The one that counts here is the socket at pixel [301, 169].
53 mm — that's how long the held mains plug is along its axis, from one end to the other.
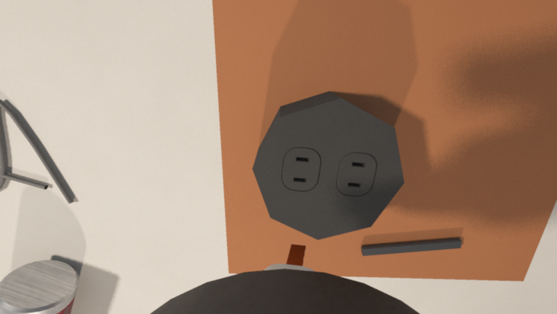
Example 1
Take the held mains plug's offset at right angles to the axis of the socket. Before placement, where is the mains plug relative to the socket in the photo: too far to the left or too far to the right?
It's too far to the left.
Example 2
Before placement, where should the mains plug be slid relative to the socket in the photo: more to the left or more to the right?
It should be slid more to the right.
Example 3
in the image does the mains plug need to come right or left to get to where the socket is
right
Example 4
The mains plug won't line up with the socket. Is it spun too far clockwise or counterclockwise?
It's spun 6° too far counterclockwise.
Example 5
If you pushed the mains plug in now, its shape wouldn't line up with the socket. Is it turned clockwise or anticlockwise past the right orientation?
It's turned anticlockwise past it.
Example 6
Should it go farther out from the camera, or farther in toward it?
Farther in toward the camera, 24 mm.
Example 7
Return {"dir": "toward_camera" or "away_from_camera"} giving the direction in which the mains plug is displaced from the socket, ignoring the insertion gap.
{"dir": "away_from_camera"}
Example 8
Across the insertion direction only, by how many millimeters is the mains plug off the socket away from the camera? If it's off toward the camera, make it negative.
+24 mm
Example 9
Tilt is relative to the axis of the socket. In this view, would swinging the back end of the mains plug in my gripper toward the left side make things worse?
Yes
